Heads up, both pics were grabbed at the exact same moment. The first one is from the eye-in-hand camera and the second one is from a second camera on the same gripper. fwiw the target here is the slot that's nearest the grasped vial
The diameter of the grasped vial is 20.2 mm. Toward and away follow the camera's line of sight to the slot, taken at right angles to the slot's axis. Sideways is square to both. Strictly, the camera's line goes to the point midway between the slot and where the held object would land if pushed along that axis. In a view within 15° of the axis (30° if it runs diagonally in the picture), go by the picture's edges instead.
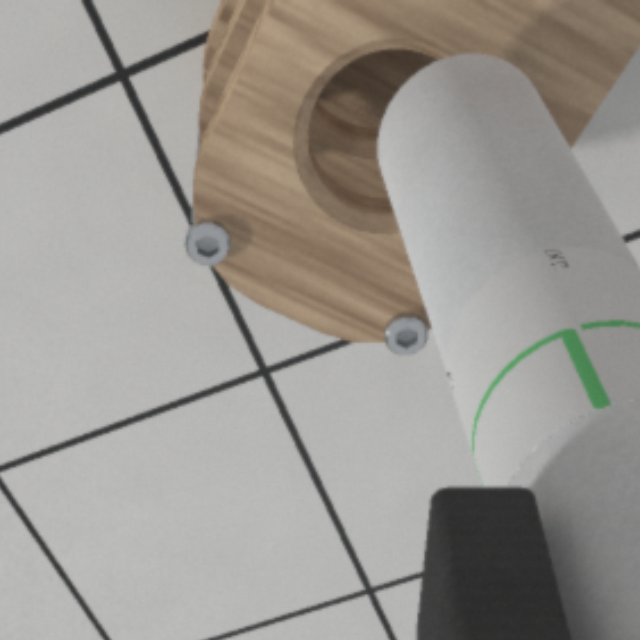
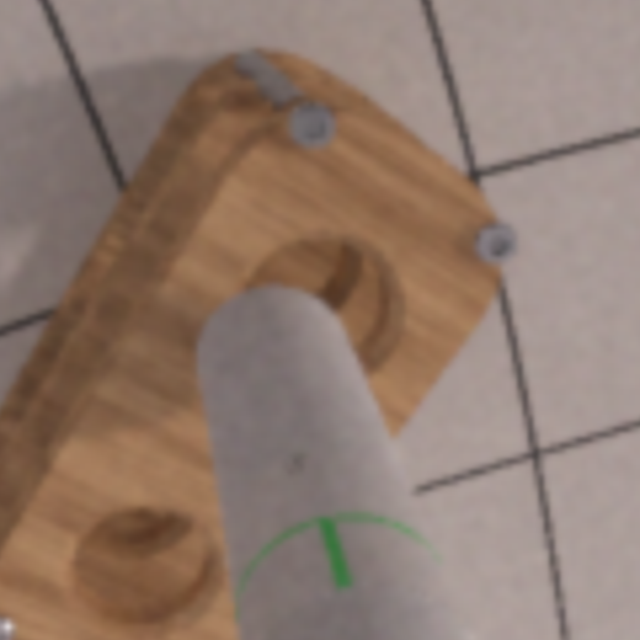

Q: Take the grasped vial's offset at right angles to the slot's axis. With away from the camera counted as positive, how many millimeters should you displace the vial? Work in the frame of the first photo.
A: 1 mm
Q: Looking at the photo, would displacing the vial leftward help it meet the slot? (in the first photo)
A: Yes
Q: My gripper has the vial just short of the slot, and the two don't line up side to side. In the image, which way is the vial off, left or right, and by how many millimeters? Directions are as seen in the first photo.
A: Right, 8 mm
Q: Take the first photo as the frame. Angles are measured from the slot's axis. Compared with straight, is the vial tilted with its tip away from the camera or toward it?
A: It's tilted with its tip toward the camera.
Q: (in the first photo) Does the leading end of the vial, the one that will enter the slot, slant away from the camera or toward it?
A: toward
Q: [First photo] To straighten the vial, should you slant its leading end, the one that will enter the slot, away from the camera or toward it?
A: away
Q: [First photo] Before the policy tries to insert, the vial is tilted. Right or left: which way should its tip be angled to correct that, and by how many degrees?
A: Right, 4 degrees
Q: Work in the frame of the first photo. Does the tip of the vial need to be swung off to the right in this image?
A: Yes.
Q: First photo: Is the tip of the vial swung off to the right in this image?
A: No.
